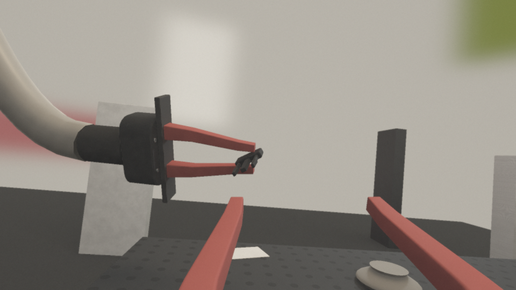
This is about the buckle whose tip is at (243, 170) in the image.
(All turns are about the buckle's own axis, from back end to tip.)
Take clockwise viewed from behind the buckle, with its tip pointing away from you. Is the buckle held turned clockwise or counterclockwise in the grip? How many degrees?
Clockwise, 30.7°
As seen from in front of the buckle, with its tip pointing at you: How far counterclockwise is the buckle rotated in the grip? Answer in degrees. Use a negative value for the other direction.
30.7
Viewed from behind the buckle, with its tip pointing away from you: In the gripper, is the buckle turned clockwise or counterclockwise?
Clockwise
